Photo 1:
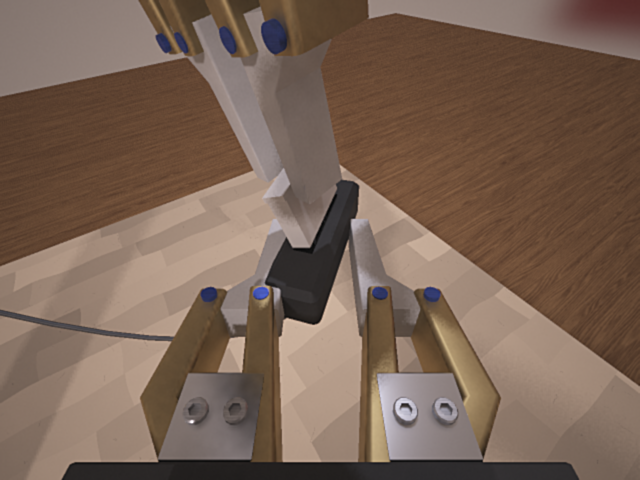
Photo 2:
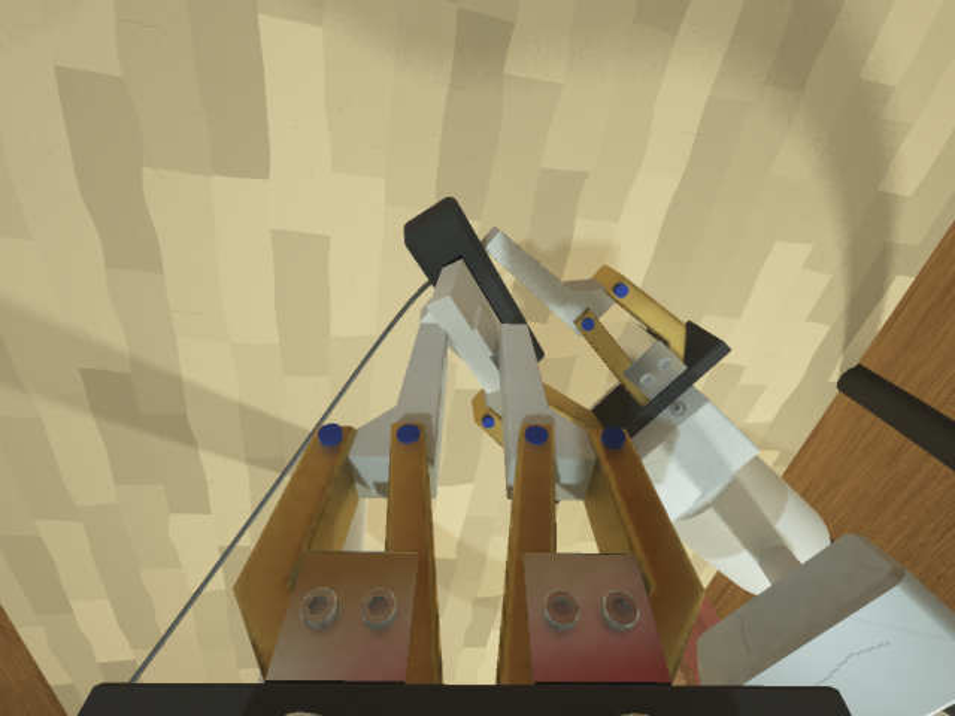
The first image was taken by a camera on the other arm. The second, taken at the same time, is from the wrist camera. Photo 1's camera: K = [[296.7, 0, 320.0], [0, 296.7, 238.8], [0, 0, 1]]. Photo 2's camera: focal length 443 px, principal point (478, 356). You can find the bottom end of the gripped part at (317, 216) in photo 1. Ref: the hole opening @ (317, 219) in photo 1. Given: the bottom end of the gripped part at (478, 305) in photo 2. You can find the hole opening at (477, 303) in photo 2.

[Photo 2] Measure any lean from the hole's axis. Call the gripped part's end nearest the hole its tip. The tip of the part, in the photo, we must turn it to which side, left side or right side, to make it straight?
left
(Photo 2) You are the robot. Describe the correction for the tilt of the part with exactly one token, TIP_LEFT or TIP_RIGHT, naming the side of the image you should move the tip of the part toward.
TIP_LEFT
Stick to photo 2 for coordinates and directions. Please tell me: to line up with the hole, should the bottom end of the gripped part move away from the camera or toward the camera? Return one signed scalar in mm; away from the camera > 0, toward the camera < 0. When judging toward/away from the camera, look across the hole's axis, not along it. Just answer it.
0.0
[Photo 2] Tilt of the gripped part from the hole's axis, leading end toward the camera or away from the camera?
toward
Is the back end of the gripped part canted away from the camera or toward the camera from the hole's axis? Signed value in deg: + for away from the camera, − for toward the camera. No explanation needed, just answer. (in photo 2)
+3
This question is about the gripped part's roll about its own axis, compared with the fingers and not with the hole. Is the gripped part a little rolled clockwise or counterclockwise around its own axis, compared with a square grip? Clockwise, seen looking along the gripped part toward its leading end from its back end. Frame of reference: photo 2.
counterclockwise
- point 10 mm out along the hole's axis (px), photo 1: (315, 198)
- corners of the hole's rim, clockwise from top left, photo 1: (321, 191), (337, 194), (312, 254), (292, 250)
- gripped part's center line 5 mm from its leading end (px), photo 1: (312, 205)
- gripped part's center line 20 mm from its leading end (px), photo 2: (470, 345)
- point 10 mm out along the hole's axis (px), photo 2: (483, 317)
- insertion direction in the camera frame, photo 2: [-0.16, -0.51, 0.85]
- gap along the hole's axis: 1.8 mm
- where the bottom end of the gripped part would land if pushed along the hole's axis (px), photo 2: (478, 303)
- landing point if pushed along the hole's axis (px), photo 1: (317, 219)
